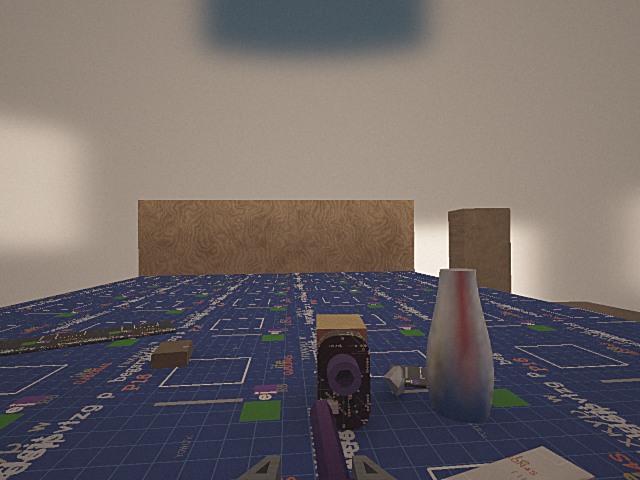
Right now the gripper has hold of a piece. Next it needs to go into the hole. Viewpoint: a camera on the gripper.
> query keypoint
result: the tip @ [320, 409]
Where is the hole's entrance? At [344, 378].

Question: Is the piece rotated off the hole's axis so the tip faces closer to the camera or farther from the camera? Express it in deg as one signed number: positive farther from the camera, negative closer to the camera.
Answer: -1
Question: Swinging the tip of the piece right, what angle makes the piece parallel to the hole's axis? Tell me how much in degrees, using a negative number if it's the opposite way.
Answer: 5
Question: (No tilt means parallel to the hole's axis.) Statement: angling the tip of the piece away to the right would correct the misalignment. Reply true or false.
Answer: true
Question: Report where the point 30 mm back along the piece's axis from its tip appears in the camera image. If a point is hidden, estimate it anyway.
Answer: [330, 458]
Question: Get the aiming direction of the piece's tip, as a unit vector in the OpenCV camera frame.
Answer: [-0.09, 0.00, 1.00]
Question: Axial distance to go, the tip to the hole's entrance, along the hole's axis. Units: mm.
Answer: 28.2 mm
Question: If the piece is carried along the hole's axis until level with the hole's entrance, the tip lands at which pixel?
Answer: [319, 380]
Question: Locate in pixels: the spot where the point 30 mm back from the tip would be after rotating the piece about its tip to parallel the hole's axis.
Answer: [321, 458]
